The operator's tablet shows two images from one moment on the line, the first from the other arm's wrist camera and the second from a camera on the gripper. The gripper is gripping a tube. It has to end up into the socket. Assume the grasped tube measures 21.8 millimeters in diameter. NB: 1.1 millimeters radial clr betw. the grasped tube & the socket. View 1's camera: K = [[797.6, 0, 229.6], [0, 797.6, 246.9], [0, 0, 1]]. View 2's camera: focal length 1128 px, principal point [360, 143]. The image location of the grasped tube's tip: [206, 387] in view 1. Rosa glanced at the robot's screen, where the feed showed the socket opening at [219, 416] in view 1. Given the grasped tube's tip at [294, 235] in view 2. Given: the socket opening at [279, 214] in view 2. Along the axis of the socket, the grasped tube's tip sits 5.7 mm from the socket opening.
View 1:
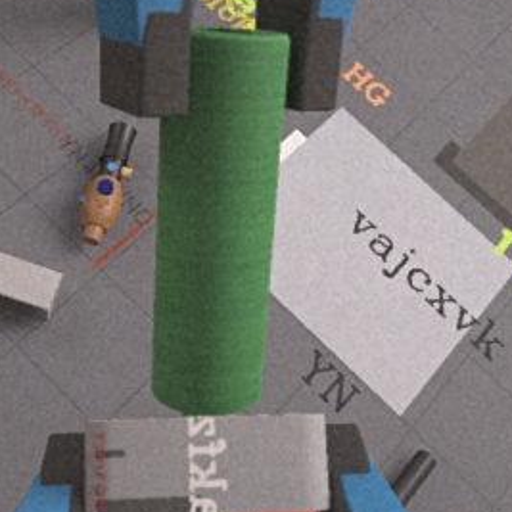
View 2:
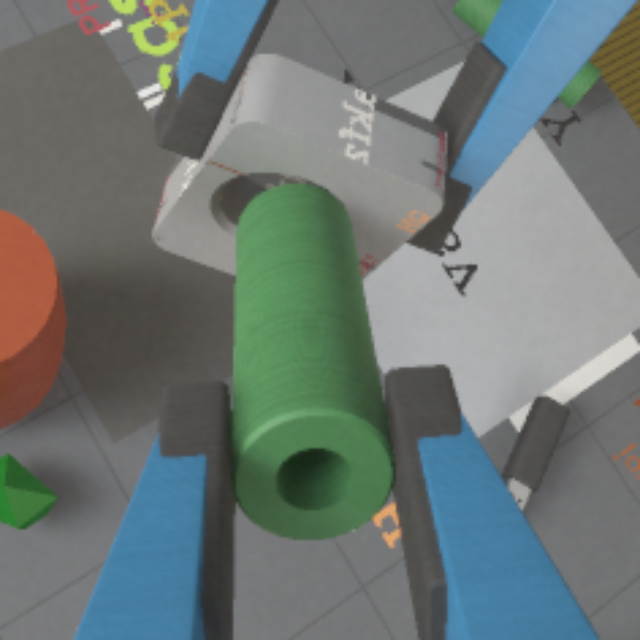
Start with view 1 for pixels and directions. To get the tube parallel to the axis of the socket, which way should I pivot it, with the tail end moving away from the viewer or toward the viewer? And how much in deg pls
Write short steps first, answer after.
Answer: If it were straight, the tube would be seen about 92° from end-on
It's seen about 61° from end-on
Its tail end leans 92 - 61 = 31° toward the viewer, so its tip points away from the viewer
So: 31° away
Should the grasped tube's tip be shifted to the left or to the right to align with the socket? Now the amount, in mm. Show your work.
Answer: Tip at [206, 387], socket at [219, 416]
Gap along the axis ≈ 5.7 mm
Pushed straight in, it lands at [207, 417]
Its miss has a component of 12.1 px to the left
Scale that way ≈ 5.03 px/mm
Offset = 12.1 / 5.03 = 2.4 mm
So: 2.4 mm right
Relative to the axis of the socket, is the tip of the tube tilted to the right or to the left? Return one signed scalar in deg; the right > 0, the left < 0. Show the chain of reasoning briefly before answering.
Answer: Tip at [206, 387]
50 mm back along its center line: [220, 137]
If it were straight, that would be at [200, 146]
The difference has a component of 19.7 px to the right
At about 5.14 px/mm, that's 19.7 / 5.14 = 3.8 mm
Its tail end leans asin(3.8 / 50) = 4° that way, so its tip points to the left
So: -4
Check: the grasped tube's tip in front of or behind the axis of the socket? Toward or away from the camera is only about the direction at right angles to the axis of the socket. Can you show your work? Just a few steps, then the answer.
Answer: View 1: tip at [206, 387], socket at [219, 416]
View 2: tip at [294, 235], socket at [279, 214]
Let g be the gap along the axis, d the offset away from view 1's camera, and s the offset to the right in view 1
s ≈ -2.4 mm
In view 1 it looks 5.7 mm out along the axis: 1.0 g + 0.01 d = 5.7
In view 2 it looks 3.4 mm out along the axis: 0.83 g + 0.52 d - 0.2 s = 3.4
Solving: g = 5.7 mm, d = -3.5 mm
So: In front
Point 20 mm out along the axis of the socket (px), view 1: [216, 317]
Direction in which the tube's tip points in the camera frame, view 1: [-0.06, 0.95, 0.32]
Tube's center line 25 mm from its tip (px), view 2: [300, 306]
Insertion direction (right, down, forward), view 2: [0.11, -0.78, 0.62]
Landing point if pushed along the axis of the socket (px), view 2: [299, 211]
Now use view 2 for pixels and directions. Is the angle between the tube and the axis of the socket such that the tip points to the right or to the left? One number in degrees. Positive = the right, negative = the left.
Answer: -6
